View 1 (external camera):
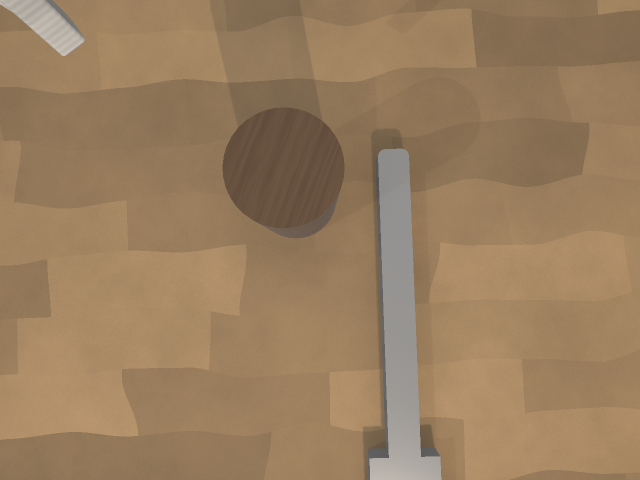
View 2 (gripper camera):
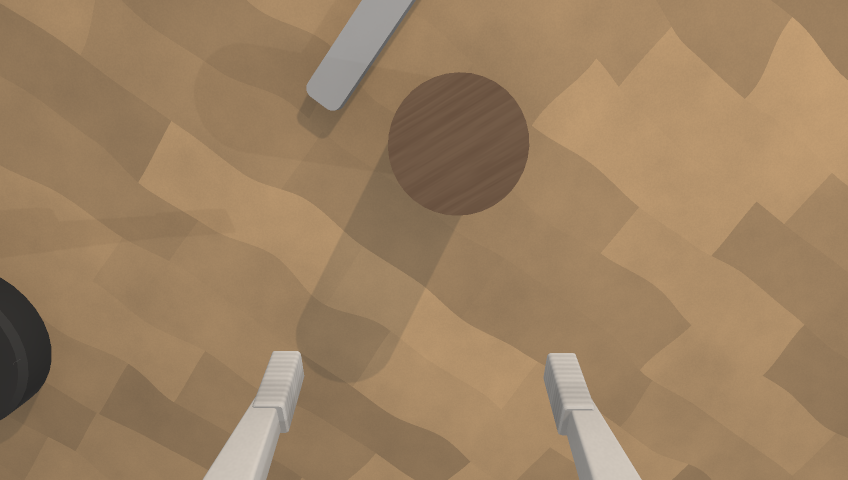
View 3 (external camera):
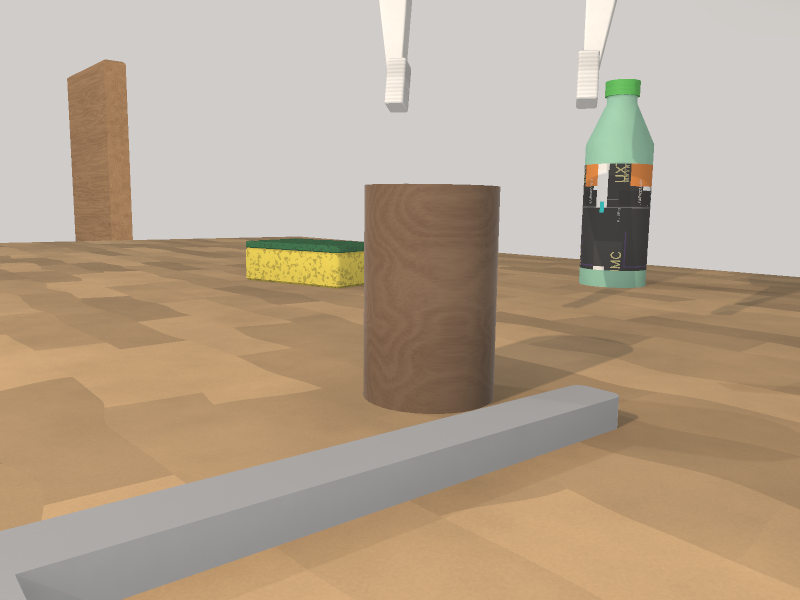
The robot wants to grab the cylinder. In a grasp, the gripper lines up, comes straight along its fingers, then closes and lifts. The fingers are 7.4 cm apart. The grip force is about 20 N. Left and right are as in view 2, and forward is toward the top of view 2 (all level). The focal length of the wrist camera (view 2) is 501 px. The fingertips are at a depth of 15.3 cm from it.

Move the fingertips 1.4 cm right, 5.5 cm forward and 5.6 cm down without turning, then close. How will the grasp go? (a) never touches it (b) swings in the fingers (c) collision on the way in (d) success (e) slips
d

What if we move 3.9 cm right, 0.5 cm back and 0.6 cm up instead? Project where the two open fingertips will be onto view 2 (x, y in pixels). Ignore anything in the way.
(431, 390) and (682, 391)

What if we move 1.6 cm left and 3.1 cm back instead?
(260, 451) and (489, 452)

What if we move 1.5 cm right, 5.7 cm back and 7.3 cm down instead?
(378, 393) and (533, 395)

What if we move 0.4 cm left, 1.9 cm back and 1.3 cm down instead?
(304, 393) and (521, 394)

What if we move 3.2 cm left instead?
(199, 364) and (441, 365)

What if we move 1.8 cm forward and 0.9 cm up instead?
(290, 322) and (556, 324)

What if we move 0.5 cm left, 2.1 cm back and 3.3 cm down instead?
(313, 368) and (508, 370)

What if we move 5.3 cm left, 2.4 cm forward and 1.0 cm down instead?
(136, 277) and (374, 279)
